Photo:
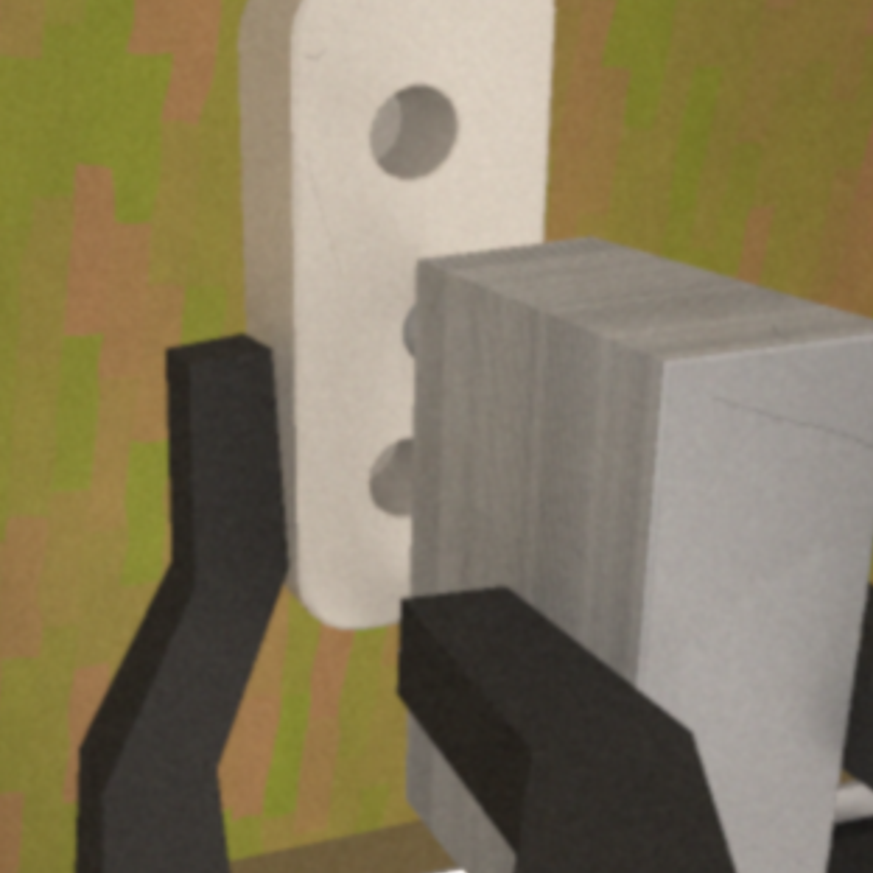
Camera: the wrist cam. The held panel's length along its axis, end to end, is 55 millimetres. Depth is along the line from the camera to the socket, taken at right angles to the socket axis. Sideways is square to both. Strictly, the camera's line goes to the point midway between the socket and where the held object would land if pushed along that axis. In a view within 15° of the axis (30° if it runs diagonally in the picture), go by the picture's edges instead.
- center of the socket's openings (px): (412, 313)
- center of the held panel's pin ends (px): (434, 494)
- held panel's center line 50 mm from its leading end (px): (705, 700)
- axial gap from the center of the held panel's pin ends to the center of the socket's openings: 4.5 mm
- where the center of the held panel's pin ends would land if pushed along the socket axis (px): (415, 481)
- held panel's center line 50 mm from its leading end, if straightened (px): (733, 696)
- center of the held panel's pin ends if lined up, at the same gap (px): (431, 321)
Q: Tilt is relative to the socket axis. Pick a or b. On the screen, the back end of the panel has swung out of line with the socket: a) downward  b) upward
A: a
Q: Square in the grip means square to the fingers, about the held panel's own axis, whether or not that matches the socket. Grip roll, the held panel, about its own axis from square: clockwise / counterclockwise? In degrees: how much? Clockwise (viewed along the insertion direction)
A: counterclockwise, 1 deg
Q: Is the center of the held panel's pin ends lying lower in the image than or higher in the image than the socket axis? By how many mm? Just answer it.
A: lower, 15.8 mm
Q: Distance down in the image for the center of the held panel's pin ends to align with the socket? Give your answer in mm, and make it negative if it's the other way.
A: -15.8
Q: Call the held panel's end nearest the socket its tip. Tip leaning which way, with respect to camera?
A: Away from the camera.
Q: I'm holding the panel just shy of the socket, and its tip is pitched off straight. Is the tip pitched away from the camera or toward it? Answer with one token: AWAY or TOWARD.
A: AWAY
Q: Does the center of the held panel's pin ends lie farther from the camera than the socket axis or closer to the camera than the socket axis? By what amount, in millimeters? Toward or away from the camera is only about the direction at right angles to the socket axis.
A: farther, 12.0 mm
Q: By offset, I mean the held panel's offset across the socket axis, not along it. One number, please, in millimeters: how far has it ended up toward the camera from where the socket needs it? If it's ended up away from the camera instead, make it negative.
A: -12.0 mm
